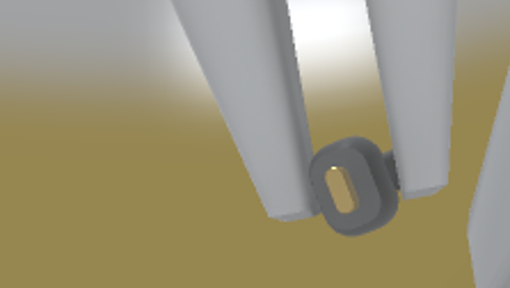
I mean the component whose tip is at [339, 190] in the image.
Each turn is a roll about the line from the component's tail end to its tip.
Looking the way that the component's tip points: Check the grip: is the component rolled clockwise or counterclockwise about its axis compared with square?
clockwise
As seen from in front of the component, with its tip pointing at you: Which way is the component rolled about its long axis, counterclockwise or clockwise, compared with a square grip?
counterclockwise
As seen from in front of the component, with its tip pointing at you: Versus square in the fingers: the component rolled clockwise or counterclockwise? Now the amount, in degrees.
11.3 deg counterclockwise
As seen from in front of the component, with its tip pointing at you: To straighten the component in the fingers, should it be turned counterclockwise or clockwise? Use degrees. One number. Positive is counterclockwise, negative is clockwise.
-11.3
